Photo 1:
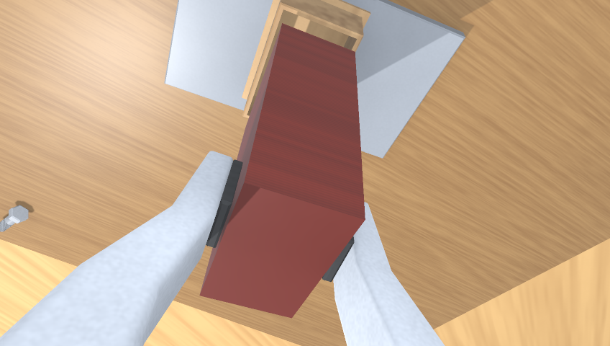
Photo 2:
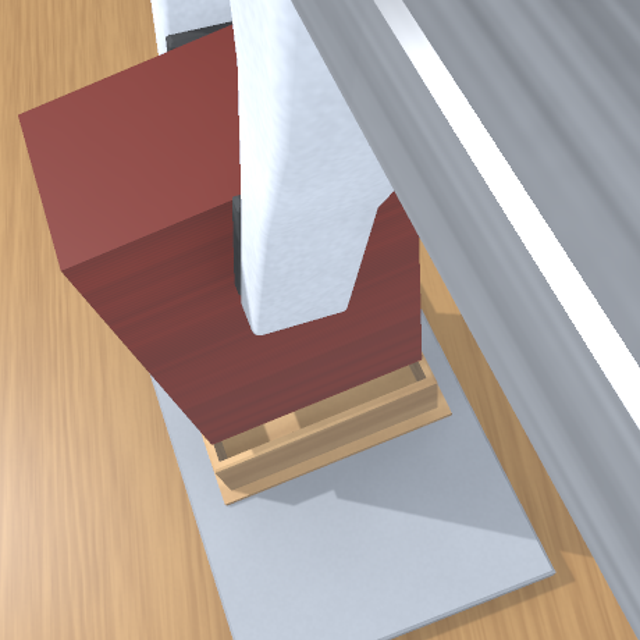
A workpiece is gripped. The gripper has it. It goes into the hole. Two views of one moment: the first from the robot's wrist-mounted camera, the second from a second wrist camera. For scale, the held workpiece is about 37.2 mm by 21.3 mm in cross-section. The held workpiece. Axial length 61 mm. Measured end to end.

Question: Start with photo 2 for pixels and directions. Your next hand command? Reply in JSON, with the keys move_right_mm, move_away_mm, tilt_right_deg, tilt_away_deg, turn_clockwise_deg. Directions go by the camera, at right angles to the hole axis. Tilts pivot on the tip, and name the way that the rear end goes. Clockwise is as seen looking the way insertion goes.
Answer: {"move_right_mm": -0.1, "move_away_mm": 0.0, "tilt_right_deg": 0, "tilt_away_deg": 0, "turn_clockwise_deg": 0}
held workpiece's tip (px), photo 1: [295, 92]
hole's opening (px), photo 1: [297, 80]
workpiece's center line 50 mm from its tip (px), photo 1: [278, 219]
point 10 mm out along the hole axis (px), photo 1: [295, 97]
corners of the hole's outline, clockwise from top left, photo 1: [283, 9], [357, 38], [309, 136], [246, 115]
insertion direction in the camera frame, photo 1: [0.06, -0.68, 0.73]
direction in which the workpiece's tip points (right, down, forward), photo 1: [0.06, -0.68, 0.73]
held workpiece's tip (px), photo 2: [293, 347]
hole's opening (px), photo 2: [299, 364]
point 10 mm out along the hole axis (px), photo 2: [290, 342]
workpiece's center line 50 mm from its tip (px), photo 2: [228, 179]
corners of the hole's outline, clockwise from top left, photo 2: [182, 352], [374, 273], [426, 378], [219, 461]
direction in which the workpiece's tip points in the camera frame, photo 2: [0.19, 0.40, 0.90]
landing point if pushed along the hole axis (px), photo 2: [300, 364]
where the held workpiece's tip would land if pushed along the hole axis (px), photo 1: [297, 79]
